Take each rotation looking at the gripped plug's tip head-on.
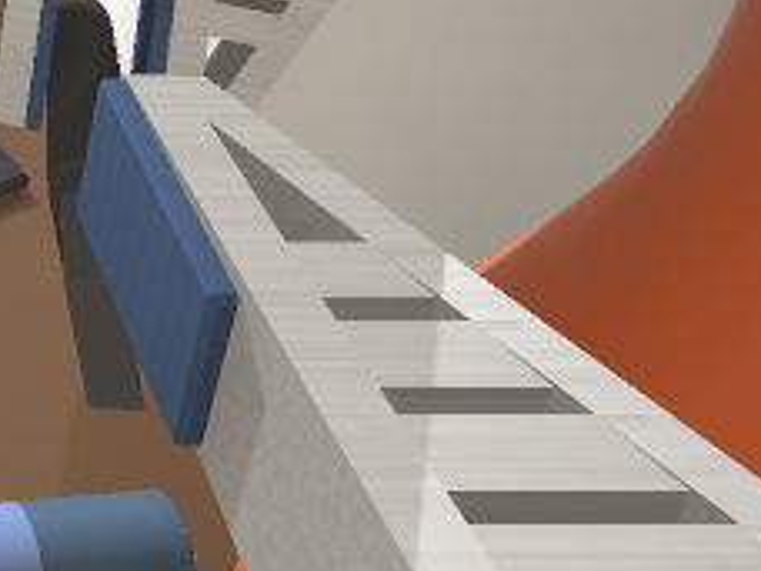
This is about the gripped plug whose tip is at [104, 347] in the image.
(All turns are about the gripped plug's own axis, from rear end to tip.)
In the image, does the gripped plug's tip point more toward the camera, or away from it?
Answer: Toward

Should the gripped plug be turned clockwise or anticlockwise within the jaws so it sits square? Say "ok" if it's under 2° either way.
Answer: Clockwise
